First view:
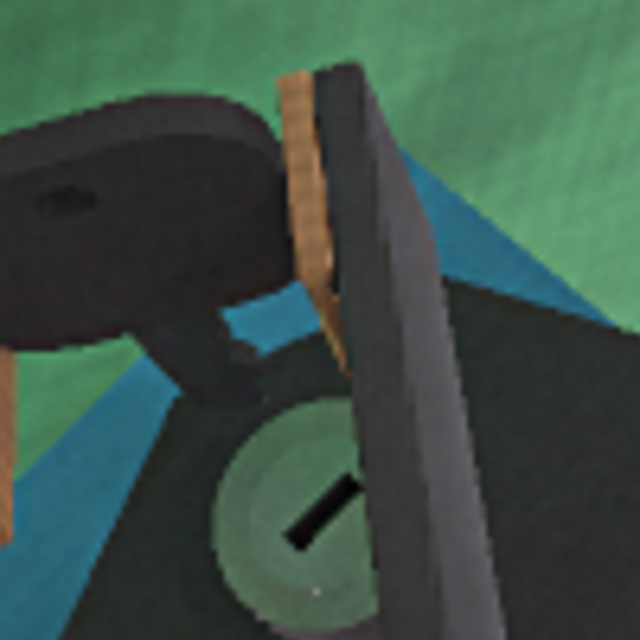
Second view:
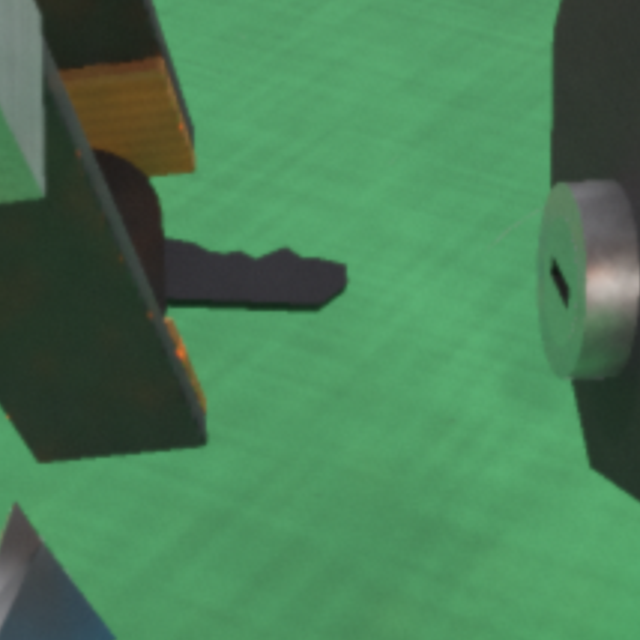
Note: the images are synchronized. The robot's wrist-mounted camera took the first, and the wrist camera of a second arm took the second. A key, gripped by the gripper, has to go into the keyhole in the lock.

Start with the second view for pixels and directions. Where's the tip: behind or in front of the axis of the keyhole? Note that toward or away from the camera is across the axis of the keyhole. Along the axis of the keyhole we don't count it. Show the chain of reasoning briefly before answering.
The second view: tip at (345, 278), keyhole at (560, 282)
The first view: tip at (249, 395), keyhole at (323, 512)
Let g be the gap along the axis, d the offset away from the second view's camera, and s the offset downward in the second view
s ≈ -1.3 mm
In the second view it looks 21.7 mm out along the axis: 0.96 g + 0.26 d = 21.7
In the first view it looks 1.9 mm across the axis (right is positive): 0.87 d - 0.5 s = 1.9
Solving: g = 22.2 mm, d = 1.4 mm
Final answer: behind

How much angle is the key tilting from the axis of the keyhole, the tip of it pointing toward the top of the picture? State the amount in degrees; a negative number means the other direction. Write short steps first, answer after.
Tip at (345, 278)
20 mm back along its center line: (149, 269)
If it were straight, that would be at (149, 286)
The difference has a component of 16.2 px toward the top of the picture
At about 10.3 px/mm, that's 16.2 / 10.3 = 1.6 mm
Its rear end leans asin(1.6 / 20) = 5° that way, so its tip points toward the bottom of the picture
Final answer: -5

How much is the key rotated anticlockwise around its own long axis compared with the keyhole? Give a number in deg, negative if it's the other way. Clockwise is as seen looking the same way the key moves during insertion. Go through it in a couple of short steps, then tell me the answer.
Across its tip, its midline runs from (345, 268) to (346, 287)
Matched to the keyhole, that would run from (344, 273) to (347, 283)
So it's rolled about 33° clockwise
Final answer: -33
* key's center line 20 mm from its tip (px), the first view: (163, 297)
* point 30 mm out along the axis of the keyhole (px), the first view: (189, 368)
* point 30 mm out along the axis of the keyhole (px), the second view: (271, 294)
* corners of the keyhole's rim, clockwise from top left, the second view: (553, 254), (570, 290), (567, 310), (550, 274)
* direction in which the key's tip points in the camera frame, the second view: [0.98, -0.01, 0.19]
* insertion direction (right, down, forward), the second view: [0.99, -0.07, 0.13]
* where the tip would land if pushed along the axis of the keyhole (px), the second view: (556, 269)
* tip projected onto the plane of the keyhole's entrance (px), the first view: (343, 498)
